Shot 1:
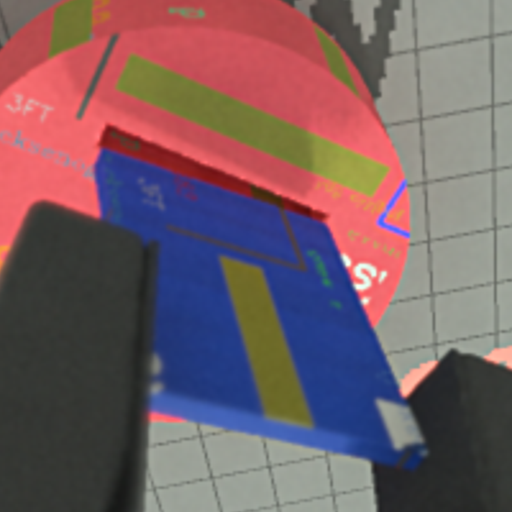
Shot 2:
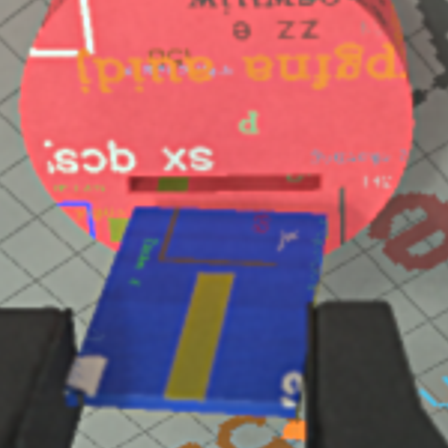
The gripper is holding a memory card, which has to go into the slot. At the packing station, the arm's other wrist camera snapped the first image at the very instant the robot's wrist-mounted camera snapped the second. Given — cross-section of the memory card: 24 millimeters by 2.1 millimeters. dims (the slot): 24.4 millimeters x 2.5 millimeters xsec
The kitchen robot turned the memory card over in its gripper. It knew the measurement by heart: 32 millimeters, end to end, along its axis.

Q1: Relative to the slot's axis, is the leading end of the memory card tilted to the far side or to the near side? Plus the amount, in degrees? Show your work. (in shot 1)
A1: If it were straight, the memory card would be seen about 30° from end-on
It's seen about 34° from end-on
Its rear end leans 34 - 30 = 4° to the far side, so its leading end points to the near side
Answer: near side, 4 degrees
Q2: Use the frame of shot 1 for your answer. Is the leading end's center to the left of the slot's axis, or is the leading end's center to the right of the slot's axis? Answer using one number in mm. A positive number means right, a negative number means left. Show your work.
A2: Leading end at x=216, y=195, slot at x=216, y=182
Gap along the axis ≈ 5.0 mm
Pushed straight in, it lands at x=212, y=170
Its miss has a component of 2.5 px left
Scale that way ≈ 10.09 px/mm
Offset = 2.5 / 10.09 = 0.2 mm
Answer: -0.2
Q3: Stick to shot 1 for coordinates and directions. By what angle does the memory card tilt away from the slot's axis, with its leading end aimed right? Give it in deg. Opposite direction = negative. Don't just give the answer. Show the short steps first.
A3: Leading end at x=216, y=195
30 mm back along its center line: x=282, y=414
If it were straight, that would be at x=246, y=404
The difference has a component of 35.0 px right
At about 13.68 px/mm, that's 35.0 / 13.68 = 2.6 mm
Its rear end leans asin(2.6 / 30) = 5° that way, so its leading end points left
Answer: -5
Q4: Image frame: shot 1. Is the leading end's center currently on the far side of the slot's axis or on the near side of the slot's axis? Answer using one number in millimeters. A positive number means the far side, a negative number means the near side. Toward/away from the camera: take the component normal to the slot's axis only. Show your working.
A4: Shot 1: leading end at x=216, y=195, slot at x=216, y=182
Shot 2: leading end at x=230, y=215, slot at x=224, y=184
Let g be the gap along the axis, d the offset away from shot 1's camera, and s the offset to the right in shot 1
s ≈ -0.2 mm
In shot 1 it looks 1.2 mm out along the axis: 0.49 g + 0.87 d = 1.2
In shot 2 it looks 3.7 mm out along the axis: 0.58 g - 0.61 d + 0.54 s = 3.7
Solving: g = 5.0 mm, d = -1.5 mm
Answer: -1.5
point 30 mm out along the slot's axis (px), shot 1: x=245, y=374
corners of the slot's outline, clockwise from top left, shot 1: x=106, y=124, x=327, y=215, x=316, y=234, x=96, y=146
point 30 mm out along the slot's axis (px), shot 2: x=206, y=350
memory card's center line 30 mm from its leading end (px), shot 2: x=184, y=391
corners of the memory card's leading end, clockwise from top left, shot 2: x=134, y=204, x=327, y=212, x=327, y=226, x=136, y=218
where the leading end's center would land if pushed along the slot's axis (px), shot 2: x=233, y=191
